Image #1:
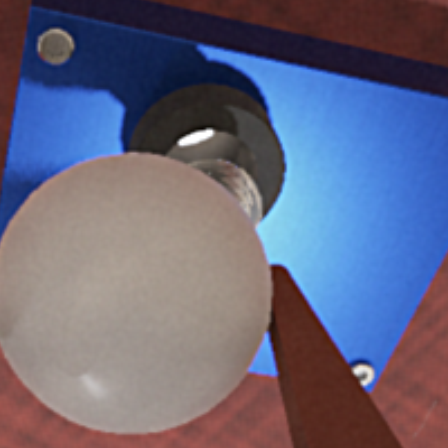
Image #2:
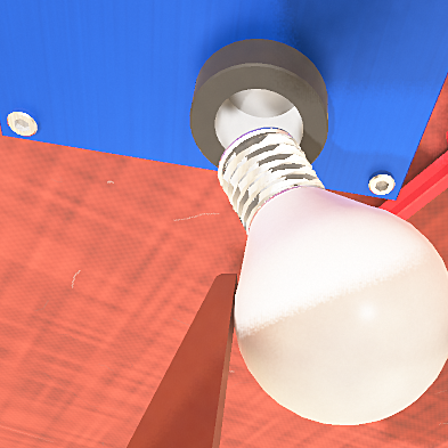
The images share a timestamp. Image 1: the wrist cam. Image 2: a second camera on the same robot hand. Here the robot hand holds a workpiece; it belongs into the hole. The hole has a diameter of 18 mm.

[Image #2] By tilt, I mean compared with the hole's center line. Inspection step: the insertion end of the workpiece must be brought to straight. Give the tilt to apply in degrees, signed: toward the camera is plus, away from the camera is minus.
-4°

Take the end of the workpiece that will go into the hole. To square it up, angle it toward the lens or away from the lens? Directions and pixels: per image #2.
Away from the lens

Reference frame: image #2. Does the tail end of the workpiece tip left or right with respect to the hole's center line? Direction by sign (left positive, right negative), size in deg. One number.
-25

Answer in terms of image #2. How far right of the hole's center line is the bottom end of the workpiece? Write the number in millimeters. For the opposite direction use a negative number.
0.1

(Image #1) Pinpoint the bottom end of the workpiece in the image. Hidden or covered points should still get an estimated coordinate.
[214, 205]

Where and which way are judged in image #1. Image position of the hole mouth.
[208, 178]

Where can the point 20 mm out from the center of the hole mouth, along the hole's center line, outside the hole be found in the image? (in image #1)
[223, 232]

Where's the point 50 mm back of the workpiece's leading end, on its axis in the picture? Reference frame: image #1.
[93, 332]

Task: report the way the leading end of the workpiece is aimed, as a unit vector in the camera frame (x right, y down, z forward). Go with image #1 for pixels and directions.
[0.42, -0.41, 0.81]

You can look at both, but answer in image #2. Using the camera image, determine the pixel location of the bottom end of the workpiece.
[256, 159]

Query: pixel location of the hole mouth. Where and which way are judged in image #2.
[259, 128]

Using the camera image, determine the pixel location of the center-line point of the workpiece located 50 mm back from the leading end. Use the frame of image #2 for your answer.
[376, 371]

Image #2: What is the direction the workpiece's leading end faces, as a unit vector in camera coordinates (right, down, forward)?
[-0.42, -0.78, 0.47]

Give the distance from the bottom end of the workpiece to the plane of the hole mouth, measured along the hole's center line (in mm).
10.3 mm

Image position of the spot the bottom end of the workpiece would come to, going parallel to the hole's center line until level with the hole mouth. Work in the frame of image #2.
[259, 128]

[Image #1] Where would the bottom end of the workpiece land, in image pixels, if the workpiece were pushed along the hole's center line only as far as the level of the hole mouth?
[207, 178]
